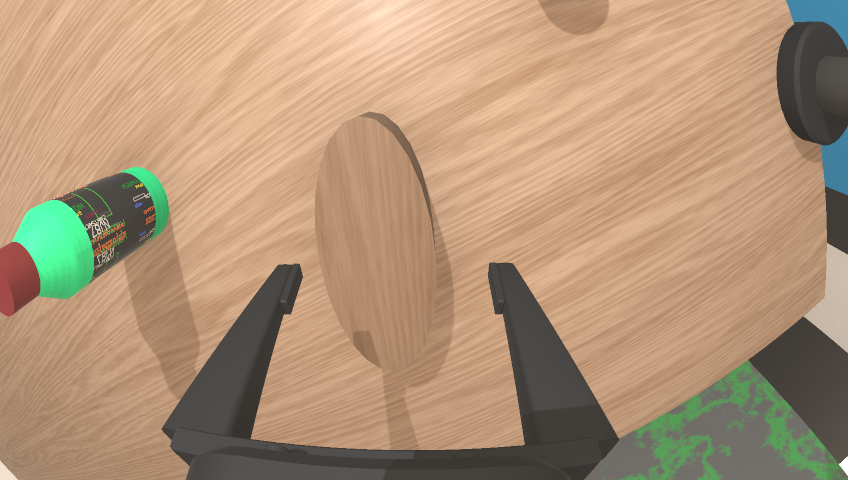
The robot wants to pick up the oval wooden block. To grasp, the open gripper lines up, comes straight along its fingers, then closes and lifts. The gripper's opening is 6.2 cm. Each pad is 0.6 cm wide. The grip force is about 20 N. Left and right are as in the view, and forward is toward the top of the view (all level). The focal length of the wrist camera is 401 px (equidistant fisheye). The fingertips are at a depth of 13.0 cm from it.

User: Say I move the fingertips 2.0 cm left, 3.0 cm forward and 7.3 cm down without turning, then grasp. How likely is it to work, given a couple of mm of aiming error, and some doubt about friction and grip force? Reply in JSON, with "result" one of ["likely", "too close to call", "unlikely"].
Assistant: {"result": "too close to call"}
